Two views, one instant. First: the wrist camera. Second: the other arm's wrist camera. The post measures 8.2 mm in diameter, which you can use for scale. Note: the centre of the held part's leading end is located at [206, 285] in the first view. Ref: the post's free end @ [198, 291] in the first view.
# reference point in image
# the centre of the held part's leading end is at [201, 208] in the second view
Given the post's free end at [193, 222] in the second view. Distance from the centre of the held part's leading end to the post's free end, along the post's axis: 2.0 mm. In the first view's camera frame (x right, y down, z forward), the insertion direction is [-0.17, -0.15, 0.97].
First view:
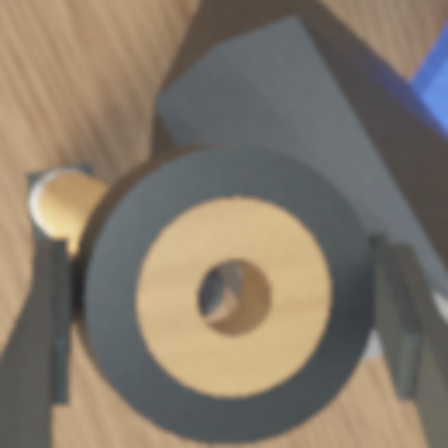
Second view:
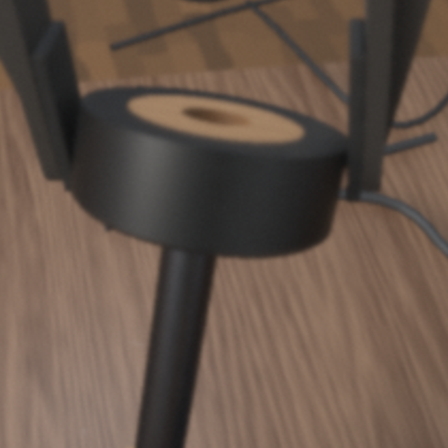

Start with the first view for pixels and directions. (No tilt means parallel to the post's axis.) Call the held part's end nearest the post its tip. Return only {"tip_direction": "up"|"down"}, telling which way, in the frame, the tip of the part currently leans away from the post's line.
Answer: {"tip_direction": "down"}

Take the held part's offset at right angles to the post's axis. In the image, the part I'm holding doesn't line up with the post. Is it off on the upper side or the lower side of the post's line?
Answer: upper

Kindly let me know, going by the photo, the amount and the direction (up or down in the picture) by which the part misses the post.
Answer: Up, 1.1 mm

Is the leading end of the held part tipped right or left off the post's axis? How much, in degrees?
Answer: left, 0.9°

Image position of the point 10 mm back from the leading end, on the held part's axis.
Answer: [227, 294]

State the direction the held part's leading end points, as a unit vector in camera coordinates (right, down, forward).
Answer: [-0.18, -0.11, 0.98]

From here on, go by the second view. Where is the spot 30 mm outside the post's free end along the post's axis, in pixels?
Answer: [222, 9]

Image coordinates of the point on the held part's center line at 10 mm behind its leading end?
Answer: [212, 139]

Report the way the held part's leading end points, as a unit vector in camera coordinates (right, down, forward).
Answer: [-0.13, 0.94, 0.31]

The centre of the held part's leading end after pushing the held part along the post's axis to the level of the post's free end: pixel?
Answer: [199, 221]

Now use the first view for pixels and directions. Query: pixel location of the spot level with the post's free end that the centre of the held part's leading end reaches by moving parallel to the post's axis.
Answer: [203, 283]
